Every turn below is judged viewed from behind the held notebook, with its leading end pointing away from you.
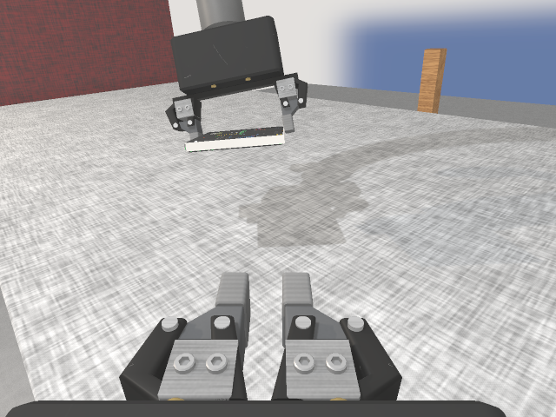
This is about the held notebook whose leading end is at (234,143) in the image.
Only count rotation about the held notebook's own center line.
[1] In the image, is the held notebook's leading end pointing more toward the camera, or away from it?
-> toward
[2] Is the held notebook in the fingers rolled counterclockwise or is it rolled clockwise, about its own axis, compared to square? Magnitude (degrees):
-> 6° counterclockwise
